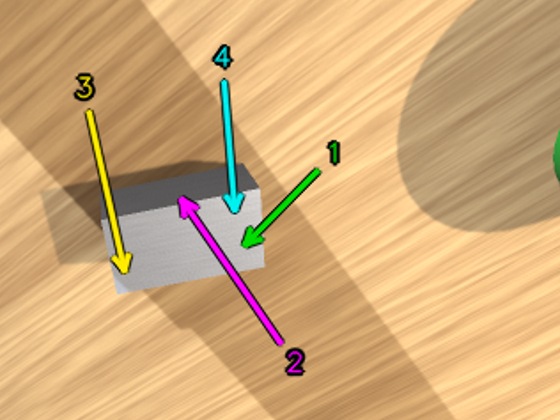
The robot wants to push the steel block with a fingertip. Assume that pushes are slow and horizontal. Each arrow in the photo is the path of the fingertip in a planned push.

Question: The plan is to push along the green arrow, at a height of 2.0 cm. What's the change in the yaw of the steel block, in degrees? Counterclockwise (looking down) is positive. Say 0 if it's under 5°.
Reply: -18
